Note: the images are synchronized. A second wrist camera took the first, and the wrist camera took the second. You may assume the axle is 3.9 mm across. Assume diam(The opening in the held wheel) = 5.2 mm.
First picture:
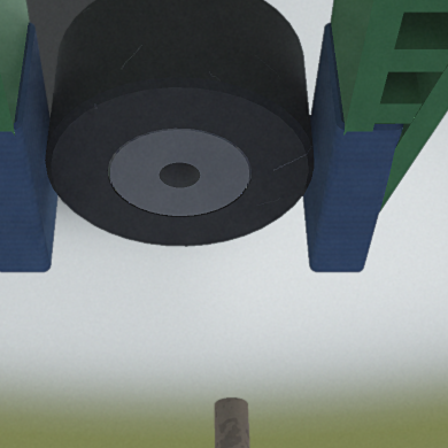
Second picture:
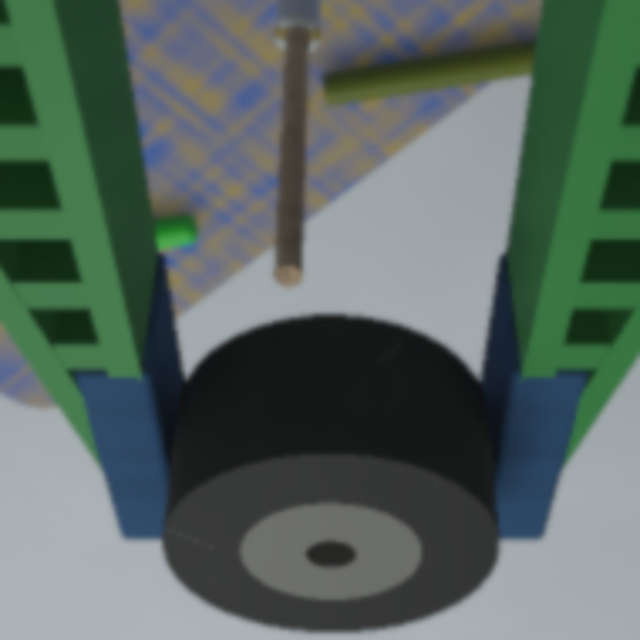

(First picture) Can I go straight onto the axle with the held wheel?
No. Move the held wheel 6 mm right and 6 mm away from the camera. Then push it straight on.
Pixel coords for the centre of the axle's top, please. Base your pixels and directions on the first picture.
(231, 404)
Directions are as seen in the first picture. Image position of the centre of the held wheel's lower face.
(179, 175)
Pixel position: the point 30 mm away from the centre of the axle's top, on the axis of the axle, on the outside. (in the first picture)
(224, 194)
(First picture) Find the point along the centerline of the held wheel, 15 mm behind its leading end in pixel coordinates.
(180, 88)
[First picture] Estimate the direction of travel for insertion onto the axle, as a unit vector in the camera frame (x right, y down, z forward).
[0.00, 0.79, -0.61]
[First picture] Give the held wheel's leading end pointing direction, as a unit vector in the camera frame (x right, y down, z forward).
[-0.01, 0.79, -0.61]
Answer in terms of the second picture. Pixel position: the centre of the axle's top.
(288, 277)
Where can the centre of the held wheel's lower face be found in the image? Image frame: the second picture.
(332, 415)
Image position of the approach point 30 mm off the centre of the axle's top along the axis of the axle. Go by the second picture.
(281, 461)
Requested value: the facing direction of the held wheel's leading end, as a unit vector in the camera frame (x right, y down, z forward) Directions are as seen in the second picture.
[0.01, -0.79, 0.61]
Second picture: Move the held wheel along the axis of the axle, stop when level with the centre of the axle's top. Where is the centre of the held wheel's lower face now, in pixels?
(333, 240)
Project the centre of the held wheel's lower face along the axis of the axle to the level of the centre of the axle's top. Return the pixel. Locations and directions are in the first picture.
(179, 379)
